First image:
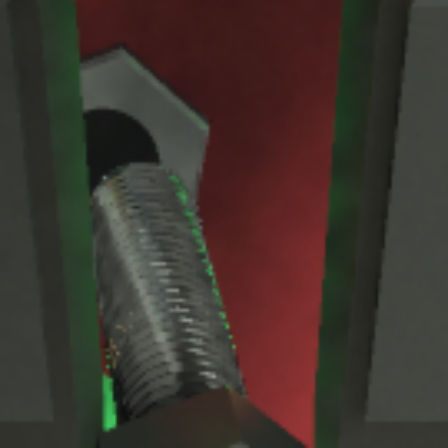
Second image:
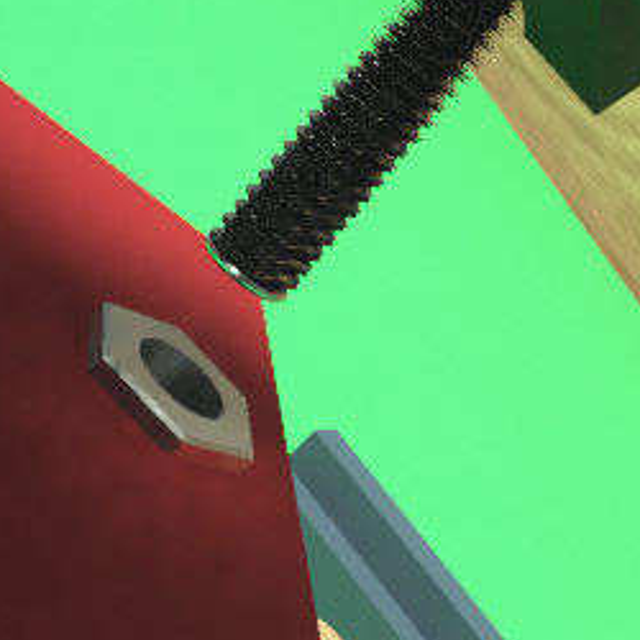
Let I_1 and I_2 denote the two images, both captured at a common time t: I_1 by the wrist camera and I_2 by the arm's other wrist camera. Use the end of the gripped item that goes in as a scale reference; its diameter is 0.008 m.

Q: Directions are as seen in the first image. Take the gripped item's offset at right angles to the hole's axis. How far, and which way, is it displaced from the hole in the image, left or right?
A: 3.0 mm right
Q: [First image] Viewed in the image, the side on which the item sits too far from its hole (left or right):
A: Right
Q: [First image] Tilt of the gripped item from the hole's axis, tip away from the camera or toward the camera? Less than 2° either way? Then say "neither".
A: neither
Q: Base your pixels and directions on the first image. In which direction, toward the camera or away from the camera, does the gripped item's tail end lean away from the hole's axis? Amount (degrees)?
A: Toward, 1°
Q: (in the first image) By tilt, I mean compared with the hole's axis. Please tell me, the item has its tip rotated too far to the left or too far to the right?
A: Too far to the left.
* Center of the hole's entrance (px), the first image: [104, 167]
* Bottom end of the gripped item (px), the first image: [141, 216]
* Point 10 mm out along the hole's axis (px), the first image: [98, 217]
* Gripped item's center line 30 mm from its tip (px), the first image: [179, 400]
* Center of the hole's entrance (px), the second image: [182, 378]
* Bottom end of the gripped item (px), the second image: [243, 271]
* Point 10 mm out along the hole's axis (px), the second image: [273, 289]
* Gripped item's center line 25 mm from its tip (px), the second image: [455, 17]
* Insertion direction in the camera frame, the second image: [-0.72, 0.68, 0.16]
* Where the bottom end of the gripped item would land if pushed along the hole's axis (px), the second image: [164, 349]
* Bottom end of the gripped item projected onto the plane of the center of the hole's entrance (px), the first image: [144, 172]
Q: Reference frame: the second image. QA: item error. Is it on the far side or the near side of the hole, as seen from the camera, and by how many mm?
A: Far side, 1.7 mm
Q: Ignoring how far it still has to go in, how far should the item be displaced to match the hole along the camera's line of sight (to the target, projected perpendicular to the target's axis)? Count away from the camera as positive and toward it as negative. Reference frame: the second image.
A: -1.7 mm
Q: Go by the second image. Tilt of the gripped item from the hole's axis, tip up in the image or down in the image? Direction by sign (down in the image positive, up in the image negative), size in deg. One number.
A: 5
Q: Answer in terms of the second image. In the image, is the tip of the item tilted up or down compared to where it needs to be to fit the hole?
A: down
